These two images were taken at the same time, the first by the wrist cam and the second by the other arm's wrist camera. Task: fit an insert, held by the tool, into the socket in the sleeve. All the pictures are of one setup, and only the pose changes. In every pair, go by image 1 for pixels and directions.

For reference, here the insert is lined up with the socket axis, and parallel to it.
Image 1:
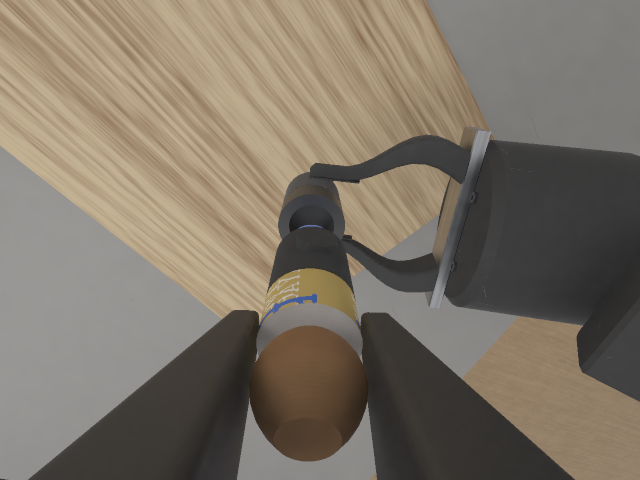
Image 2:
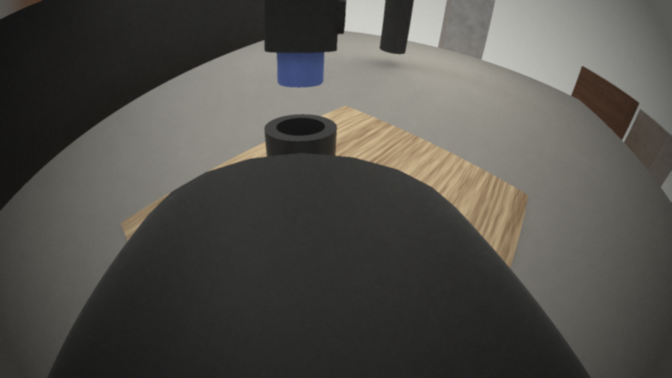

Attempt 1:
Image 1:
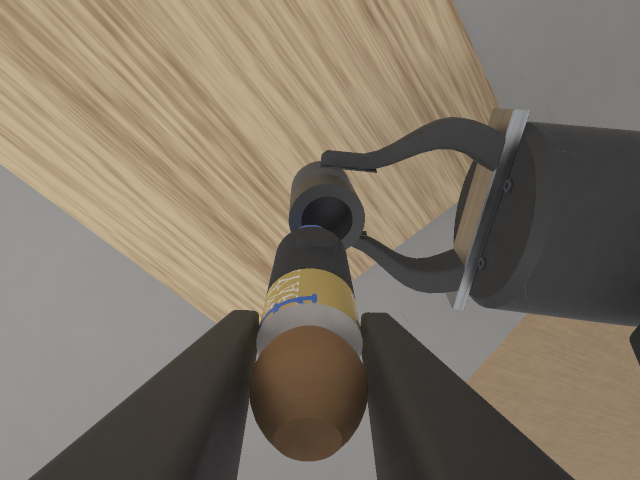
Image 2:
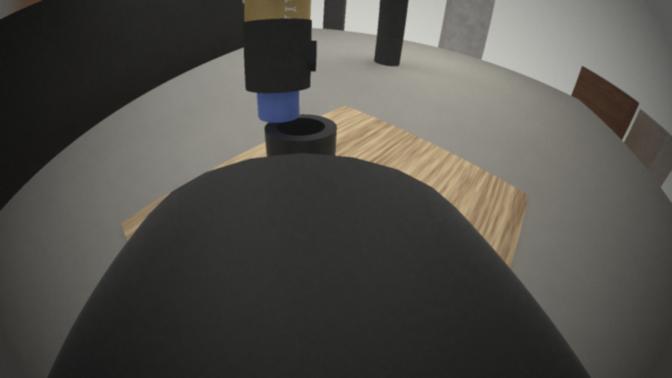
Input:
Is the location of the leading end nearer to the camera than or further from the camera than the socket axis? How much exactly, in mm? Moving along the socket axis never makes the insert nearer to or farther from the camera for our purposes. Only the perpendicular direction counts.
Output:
Further, 7.8 mm
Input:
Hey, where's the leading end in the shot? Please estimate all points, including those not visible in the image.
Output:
[311, 244]
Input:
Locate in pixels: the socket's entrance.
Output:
[327, 221]

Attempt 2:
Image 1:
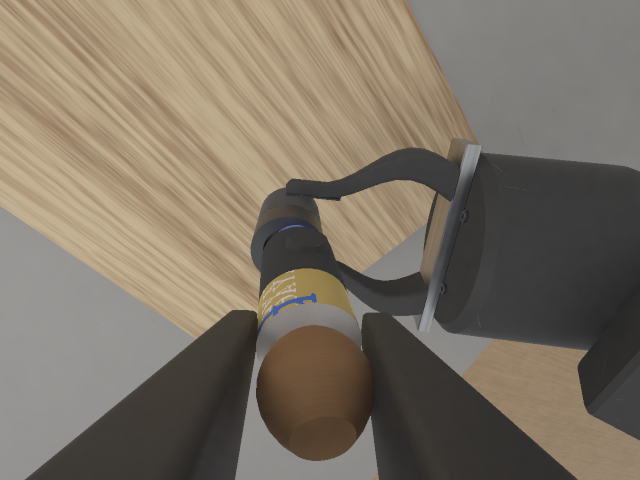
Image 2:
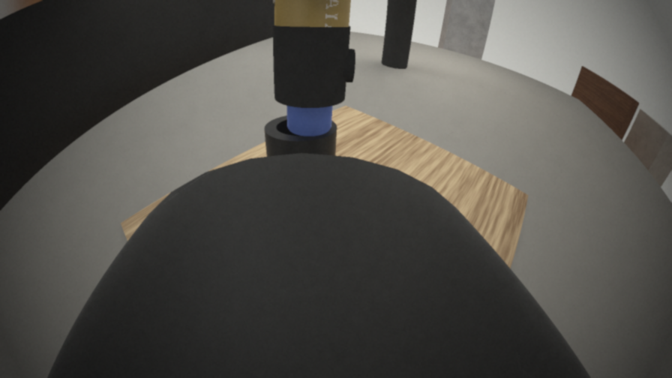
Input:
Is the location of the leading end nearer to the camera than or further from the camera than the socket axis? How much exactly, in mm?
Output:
Nearer, 3.4 mm
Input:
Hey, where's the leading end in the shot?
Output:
[295, 244]
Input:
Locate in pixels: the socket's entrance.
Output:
[288, 251]

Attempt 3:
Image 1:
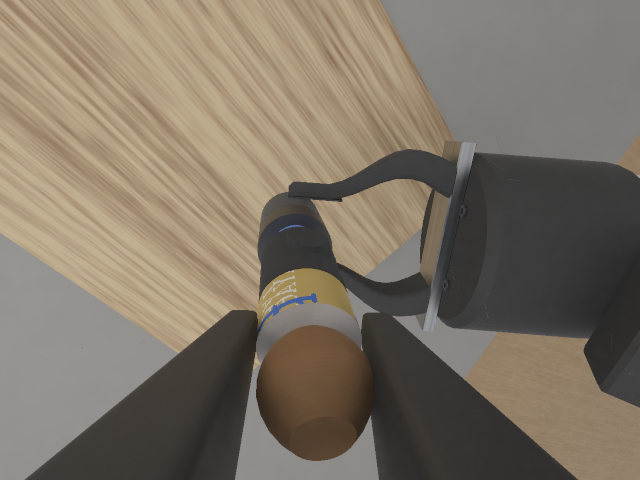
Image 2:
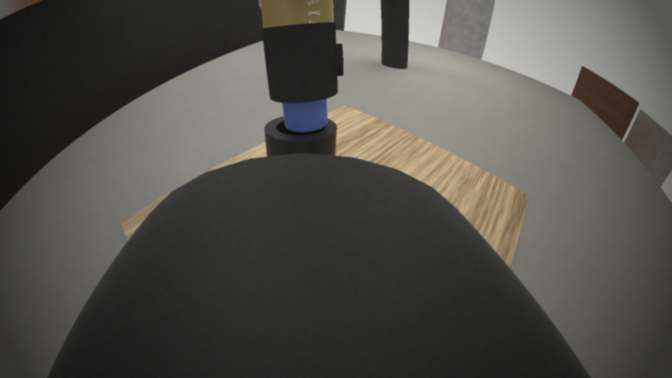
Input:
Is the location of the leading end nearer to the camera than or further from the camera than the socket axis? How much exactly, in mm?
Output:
Nearer, 2.4 mm
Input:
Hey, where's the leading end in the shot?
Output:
[295, 244]
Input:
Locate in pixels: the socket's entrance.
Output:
[295, 249]
